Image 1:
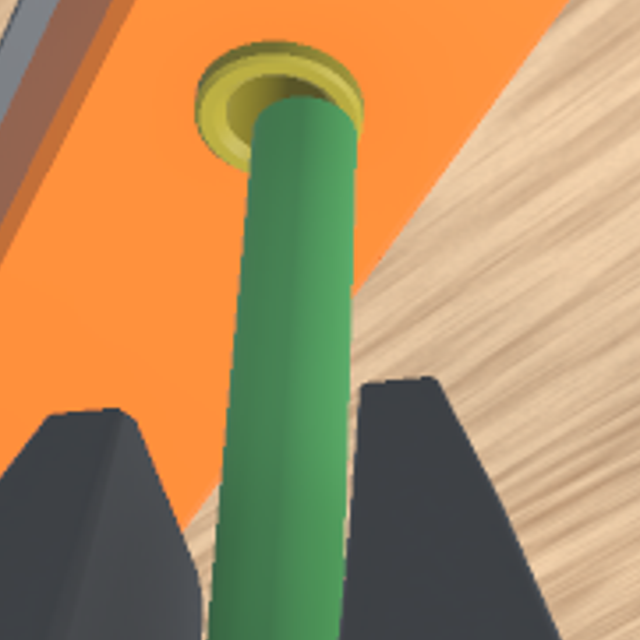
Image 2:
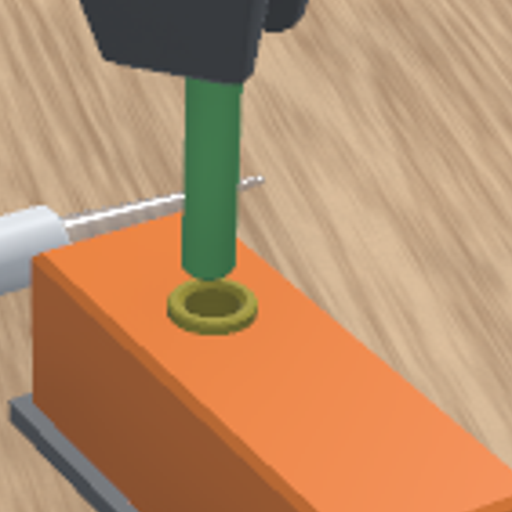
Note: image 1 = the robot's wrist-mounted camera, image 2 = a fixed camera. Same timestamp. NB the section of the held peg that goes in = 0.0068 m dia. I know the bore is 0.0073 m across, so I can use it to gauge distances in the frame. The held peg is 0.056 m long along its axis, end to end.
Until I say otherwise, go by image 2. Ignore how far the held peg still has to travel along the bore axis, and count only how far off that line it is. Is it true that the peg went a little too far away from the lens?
Yes

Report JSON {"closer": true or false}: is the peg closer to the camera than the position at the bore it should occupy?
{"closer": false}

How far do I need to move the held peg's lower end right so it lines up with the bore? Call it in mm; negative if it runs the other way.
+1

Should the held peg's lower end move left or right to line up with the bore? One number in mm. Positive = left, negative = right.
-1

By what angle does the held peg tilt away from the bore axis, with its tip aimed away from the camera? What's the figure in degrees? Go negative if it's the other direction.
0

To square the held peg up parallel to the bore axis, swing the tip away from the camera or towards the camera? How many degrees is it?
0°

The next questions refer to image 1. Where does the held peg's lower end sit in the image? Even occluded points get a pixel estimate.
(305, 128)

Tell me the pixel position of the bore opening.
(278, 122)

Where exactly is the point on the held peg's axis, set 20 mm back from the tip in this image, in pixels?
(291, 357)

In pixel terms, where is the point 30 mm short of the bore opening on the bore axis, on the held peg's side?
(251, 478)

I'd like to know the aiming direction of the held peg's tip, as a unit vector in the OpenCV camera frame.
[-0.06, -0.73, 0.68]

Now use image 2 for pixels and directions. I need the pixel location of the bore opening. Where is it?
(212, 299)

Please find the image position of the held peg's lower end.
(208, 269)

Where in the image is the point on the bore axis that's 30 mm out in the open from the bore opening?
(219, 83)

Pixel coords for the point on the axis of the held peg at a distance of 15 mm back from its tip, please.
(211, 164)

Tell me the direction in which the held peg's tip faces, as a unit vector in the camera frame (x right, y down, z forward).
[-0.01, 0.75, 0.66]

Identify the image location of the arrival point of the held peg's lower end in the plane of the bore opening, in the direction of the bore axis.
(207, 287)

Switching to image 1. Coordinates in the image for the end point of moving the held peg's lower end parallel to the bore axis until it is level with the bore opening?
(307, 101)
